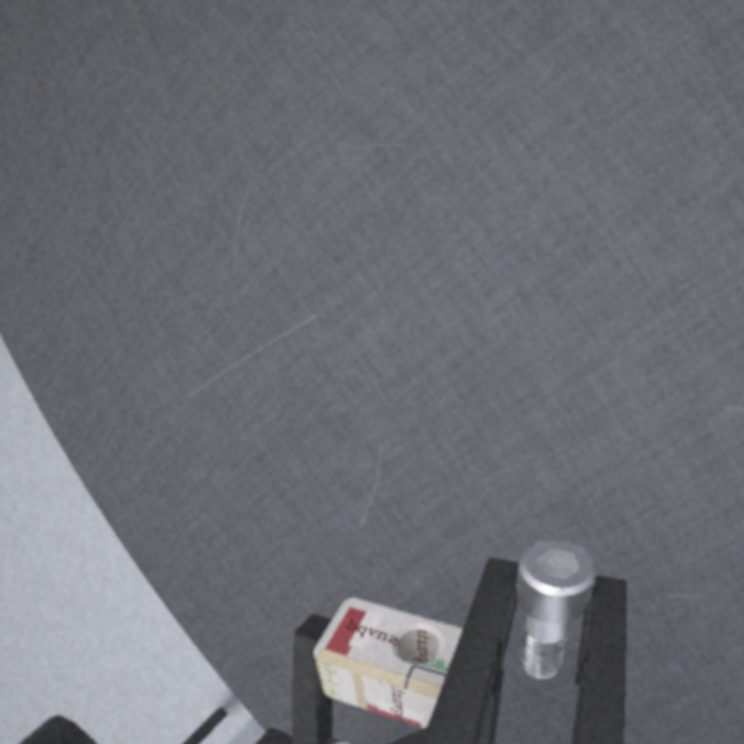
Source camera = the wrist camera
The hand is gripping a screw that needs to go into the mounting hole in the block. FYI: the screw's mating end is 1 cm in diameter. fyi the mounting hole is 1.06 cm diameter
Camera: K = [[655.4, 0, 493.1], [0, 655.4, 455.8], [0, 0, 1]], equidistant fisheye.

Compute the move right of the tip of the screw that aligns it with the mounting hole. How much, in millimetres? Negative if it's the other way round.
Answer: -29.7
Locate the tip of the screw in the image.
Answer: (540, 662)
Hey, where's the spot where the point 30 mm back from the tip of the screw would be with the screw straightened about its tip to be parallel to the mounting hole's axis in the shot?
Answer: (556, 576)
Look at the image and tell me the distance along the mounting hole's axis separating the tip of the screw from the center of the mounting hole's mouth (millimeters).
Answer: 1.7 mm
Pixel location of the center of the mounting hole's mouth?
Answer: (418, 643)
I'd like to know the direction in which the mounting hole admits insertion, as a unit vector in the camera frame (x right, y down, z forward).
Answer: [-0.05, 0.81, 0.59]
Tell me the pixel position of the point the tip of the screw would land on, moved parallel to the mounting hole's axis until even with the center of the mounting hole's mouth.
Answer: (539, 666)
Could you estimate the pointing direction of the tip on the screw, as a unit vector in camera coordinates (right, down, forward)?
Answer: [-0.05, 0.81, 0.59]
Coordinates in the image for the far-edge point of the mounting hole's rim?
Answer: (420, 626)
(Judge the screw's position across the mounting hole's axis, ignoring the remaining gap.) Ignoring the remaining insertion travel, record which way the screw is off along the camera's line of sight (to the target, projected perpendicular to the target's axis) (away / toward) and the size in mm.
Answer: Toward, 4.7 mm
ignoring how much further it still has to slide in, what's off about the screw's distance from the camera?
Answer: it's too close
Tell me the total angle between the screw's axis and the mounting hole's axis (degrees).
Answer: 0°
